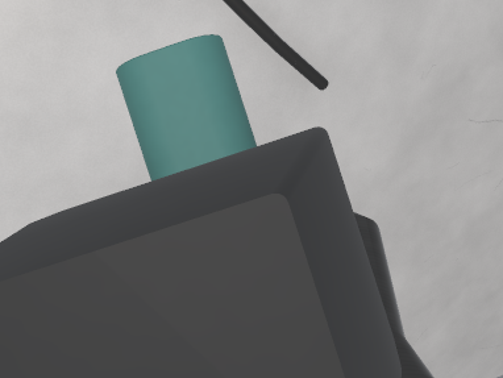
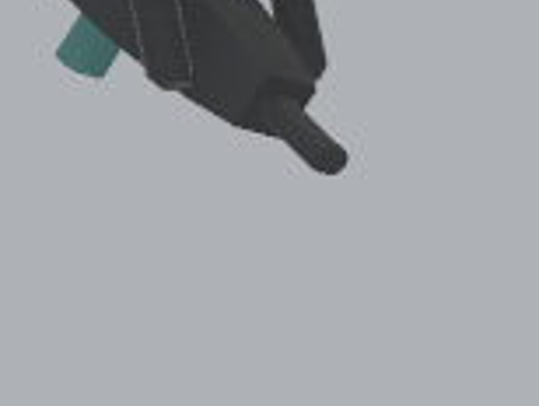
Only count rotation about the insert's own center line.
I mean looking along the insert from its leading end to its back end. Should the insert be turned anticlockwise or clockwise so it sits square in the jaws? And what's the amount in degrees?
Anticlockwise, 18°
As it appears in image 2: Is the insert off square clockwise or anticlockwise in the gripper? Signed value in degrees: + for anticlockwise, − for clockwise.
-18
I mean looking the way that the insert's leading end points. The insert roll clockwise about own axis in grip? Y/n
No
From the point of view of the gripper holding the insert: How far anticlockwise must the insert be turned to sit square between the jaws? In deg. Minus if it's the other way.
-18
